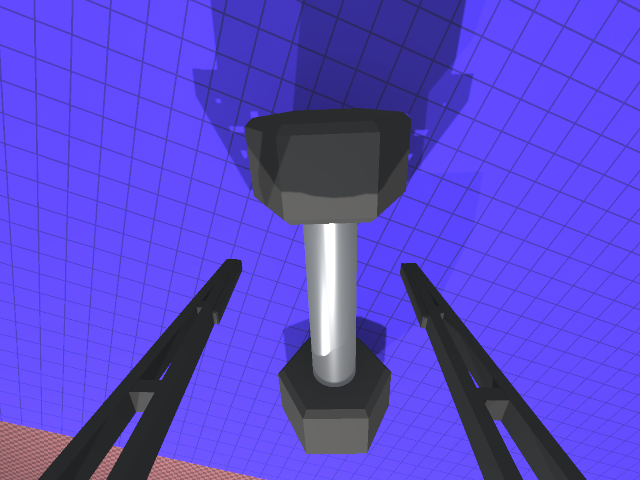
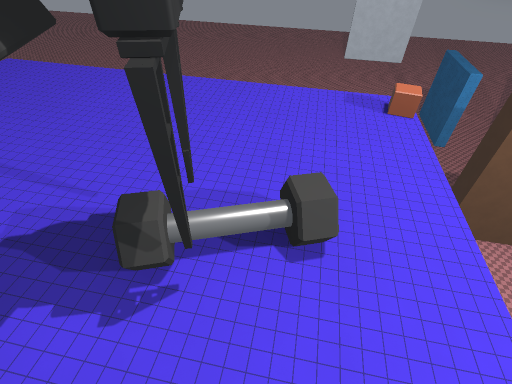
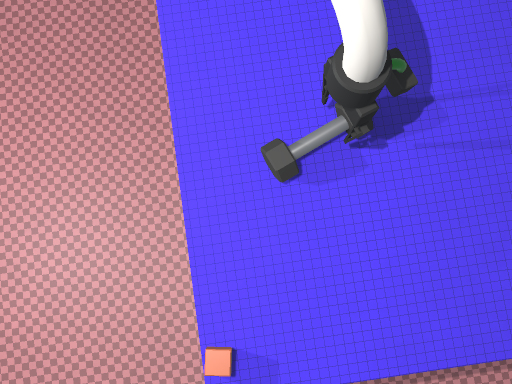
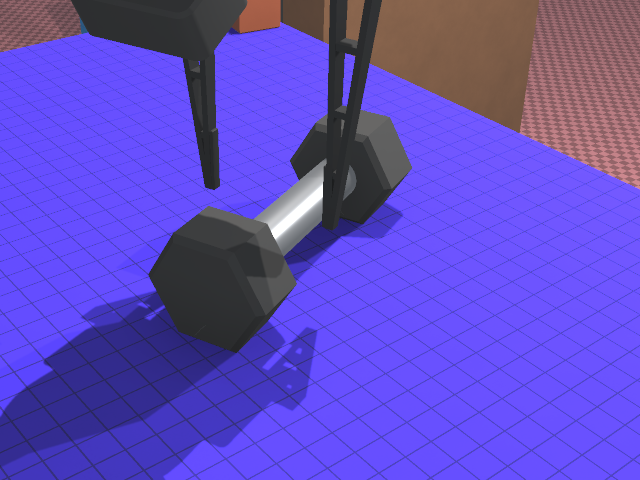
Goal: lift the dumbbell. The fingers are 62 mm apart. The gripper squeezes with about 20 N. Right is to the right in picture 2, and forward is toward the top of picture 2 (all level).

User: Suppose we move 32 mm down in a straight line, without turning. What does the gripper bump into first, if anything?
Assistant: Nothing
